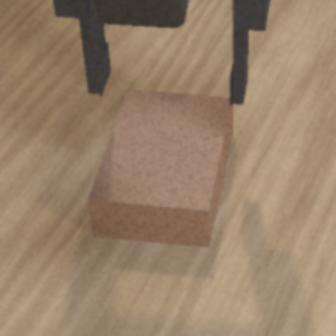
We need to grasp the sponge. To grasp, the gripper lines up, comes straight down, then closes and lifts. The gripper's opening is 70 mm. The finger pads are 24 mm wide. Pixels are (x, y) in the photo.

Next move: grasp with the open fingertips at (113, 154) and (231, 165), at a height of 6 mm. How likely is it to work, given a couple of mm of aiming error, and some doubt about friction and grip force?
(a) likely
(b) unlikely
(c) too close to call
a
